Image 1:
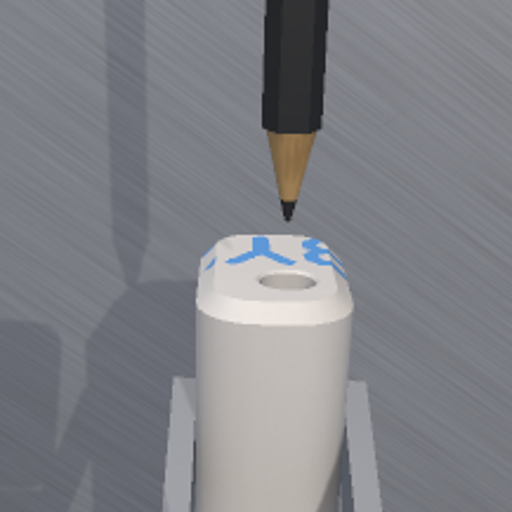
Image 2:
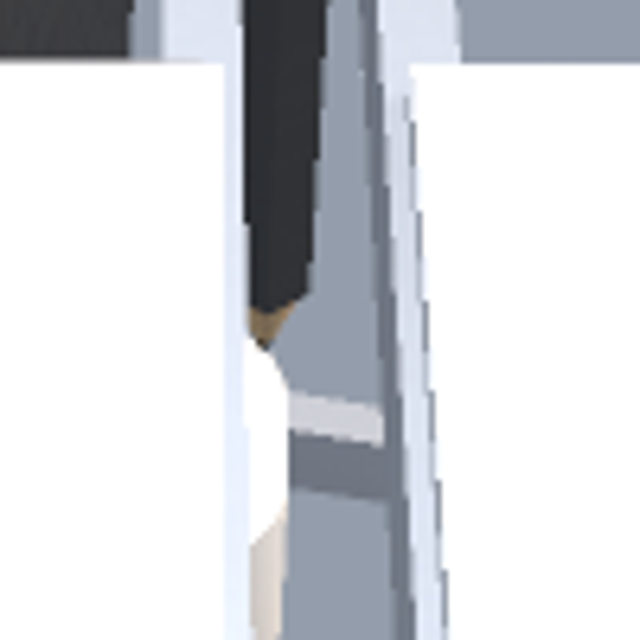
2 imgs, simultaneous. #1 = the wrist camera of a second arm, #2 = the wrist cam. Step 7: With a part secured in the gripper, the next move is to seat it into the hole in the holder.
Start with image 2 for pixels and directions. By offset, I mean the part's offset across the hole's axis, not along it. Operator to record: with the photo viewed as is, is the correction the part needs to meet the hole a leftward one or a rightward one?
Leftward

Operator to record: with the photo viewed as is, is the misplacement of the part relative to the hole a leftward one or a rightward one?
Rightward

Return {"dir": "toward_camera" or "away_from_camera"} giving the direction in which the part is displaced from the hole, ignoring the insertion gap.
{"dir": "toward_camera"}

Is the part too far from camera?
No
